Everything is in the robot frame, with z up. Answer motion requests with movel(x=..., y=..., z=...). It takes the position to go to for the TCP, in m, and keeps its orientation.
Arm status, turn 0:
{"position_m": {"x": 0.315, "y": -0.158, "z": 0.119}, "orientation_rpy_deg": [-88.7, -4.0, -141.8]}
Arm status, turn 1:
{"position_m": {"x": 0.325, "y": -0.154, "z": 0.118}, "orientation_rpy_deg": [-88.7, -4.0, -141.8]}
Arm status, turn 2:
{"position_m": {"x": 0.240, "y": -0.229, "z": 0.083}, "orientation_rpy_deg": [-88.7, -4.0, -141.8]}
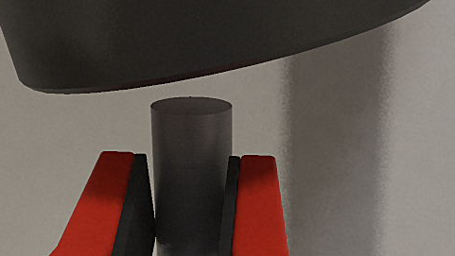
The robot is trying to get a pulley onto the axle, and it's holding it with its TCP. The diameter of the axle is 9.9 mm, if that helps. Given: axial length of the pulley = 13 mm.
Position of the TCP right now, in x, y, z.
{"x": 0.240, "y": -0.229, "z": 0.083}
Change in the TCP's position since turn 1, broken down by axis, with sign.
{"x": -0.085, "y": -0.075, "z": -0.035}
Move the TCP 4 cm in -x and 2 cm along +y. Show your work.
Now at {"x": 0.240, "y": -0.229, "z": 0.083}
Move by {"x": -0.040, "y": 0.020, "z": 0.000}
x: 0.240 - 0.040 = 0.200
y: -0.229 + 0.020 = -0.209
z: 0.083 + 0.000 = 0.083
Final answer: movel(x=0.200, y=-0.209, z=0.083)
